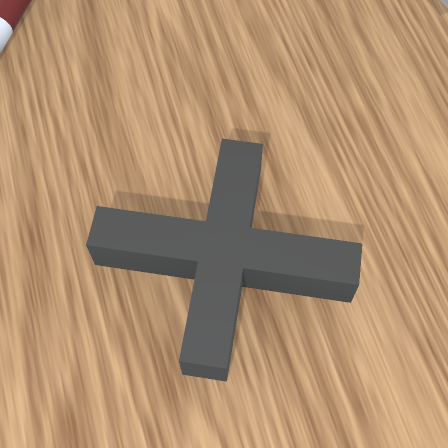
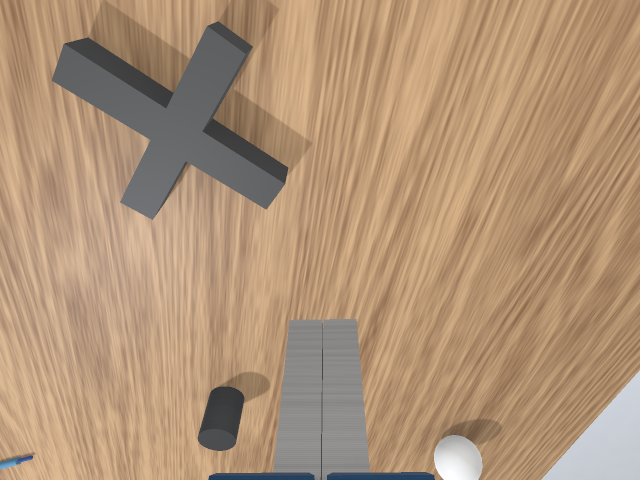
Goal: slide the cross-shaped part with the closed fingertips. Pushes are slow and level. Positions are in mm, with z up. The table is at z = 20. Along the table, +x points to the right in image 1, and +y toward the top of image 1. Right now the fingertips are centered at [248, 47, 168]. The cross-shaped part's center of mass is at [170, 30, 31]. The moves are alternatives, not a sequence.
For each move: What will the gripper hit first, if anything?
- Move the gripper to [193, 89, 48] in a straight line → Nothing
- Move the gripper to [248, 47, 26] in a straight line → Nothing
